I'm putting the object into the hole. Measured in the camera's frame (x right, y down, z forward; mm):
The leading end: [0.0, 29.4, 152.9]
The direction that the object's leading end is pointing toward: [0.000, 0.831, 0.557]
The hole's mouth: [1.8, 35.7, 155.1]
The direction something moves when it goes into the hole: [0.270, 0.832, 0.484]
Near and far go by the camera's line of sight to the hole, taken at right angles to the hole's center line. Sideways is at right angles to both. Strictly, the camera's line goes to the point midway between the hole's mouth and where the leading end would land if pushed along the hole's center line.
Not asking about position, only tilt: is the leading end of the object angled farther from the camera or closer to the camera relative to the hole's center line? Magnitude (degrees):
7° farther
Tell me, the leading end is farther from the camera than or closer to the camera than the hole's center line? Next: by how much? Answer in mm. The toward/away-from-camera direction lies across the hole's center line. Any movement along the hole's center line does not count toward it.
1 mm farther
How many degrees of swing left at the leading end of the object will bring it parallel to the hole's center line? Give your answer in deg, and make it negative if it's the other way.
-14
